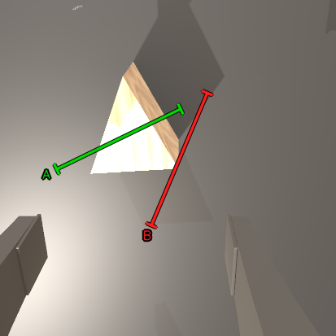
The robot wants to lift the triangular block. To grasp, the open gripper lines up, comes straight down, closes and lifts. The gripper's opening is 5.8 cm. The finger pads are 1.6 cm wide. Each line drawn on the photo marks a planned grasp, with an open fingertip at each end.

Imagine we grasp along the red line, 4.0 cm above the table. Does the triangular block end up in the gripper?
No.
